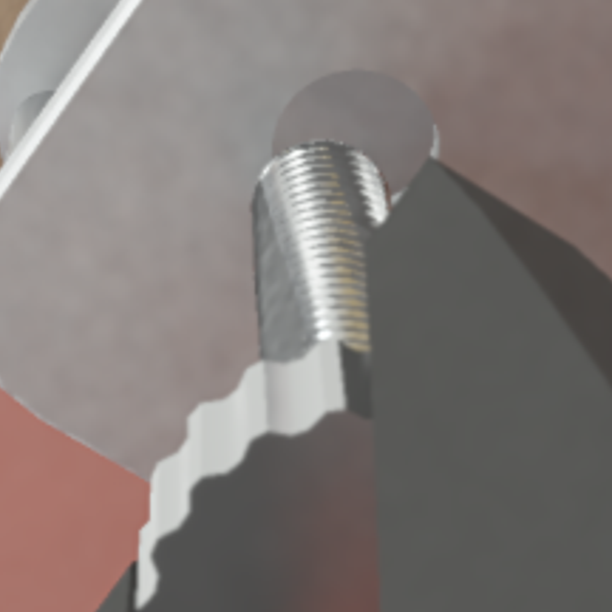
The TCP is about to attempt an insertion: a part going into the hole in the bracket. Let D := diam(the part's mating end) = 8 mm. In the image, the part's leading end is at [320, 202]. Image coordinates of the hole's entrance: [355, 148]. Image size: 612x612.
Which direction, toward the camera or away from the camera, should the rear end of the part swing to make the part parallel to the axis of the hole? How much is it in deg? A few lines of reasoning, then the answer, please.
If it were straight, the part would be seen about 22° from end-on
It's seen about 20° from end-on
Its rear end leans 22 - 20 = 2° toward the camera, so its tip points away from the camera
Answer: away, 2°
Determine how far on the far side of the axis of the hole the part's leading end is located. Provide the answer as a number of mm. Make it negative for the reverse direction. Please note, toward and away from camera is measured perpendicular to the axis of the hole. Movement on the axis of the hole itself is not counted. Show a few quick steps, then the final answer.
Tip at [320, 202], hole at [355, 148]
Gap along the axis ≈ 1.3 mm
Pushed straight in, it lands at [319, 193]
Its miss has a component of 41.1 px away from the camera
Scale that way ≈ 16.32 px/mm
Offset = 41.1 / 16.32 = 2.5 mm
Answer: 2.5
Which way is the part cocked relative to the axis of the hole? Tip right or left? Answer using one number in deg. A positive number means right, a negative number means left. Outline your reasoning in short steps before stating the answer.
Tip at [320, 202]
30 mm back along its center line: [344, 417]
If it were straight, that would be at [341, 430]
The difference has a component of 4.0 px right
At about 20.81 px/mm, that's 4.0 / 20.81 = 0.2 mm
Its rear end leans asin(0.2 / 30) = 0° that way
Answer: 0
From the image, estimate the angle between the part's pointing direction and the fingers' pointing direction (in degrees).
2°
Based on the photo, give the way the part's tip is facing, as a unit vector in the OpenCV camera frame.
[-0.15, -0.26, 0.96]
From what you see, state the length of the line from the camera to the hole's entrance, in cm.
19.2 cm
